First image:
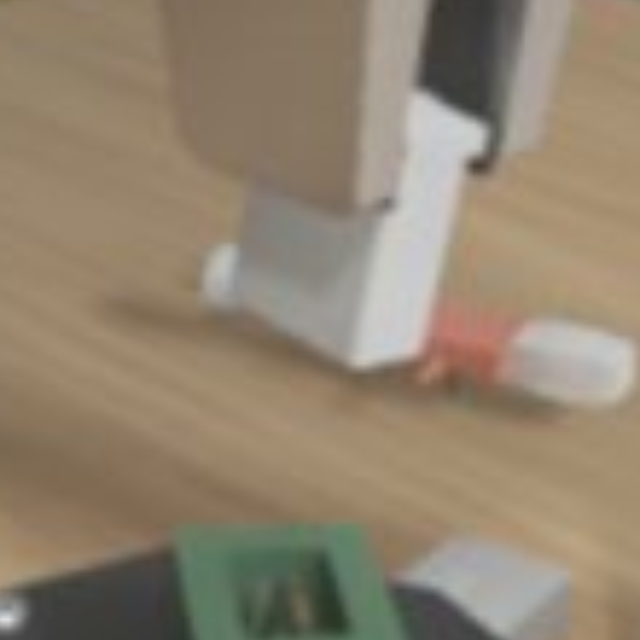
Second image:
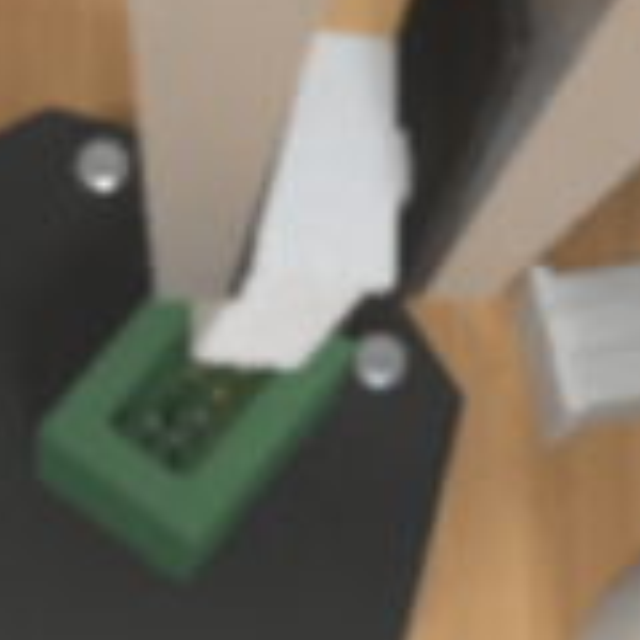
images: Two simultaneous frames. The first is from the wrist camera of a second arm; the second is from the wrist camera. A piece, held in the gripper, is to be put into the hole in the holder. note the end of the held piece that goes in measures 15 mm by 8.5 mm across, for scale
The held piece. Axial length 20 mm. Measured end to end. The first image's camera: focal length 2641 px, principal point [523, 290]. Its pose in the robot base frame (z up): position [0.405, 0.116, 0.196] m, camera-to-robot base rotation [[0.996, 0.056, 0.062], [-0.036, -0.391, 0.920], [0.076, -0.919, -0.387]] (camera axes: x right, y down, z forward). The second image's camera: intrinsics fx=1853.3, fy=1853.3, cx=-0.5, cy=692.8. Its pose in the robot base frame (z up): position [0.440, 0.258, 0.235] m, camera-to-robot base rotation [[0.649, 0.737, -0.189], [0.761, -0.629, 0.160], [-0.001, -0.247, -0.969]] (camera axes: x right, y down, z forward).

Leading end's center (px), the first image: [322, 326]
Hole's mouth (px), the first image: [287, 592]
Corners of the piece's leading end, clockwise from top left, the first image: [222, 297], [294, 283], [423, 355], [352, 371]
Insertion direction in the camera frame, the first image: [-0.08, 0.92, 0.39]
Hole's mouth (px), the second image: [198, 387]
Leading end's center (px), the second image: [248, 269]
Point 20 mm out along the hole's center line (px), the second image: [224, 282]
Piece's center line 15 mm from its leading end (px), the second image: [305, 185]
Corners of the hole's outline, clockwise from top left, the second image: [210, 293], [293, 353], [186, 483], [102, 422]
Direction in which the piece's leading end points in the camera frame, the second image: [-0.12, 0.15, 0.98]
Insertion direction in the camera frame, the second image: [0.00, 0.25, 0.97]
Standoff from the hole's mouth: 2.50 cm
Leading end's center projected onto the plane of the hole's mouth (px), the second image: [211, 403]
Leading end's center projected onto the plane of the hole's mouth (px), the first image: [308, 594]

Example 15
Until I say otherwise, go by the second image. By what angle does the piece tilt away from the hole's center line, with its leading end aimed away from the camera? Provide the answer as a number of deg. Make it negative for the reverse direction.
3.5

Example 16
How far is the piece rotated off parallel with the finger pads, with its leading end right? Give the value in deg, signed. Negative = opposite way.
-7.0

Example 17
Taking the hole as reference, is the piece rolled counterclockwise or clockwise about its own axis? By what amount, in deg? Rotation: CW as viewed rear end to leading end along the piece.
Counterclockwise, 36.6°

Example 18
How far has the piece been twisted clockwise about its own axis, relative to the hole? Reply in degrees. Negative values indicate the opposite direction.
-36.6

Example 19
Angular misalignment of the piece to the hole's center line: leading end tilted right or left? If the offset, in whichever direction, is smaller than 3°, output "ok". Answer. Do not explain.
Left

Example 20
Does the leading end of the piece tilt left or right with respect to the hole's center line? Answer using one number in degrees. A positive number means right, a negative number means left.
-8.3

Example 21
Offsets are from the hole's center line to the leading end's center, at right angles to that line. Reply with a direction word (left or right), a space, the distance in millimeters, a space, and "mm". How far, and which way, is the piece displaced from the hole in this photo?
right 1.5 mm

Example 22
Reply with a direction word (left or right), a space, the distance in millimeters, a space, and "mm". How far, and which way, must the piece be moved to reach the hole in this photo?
left 1.5 mm

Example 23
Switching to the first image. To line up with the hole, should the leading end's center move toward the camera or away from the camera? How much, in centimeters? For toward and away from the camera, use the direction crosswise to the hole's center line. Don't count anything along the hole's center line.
Away, 0.01 cm
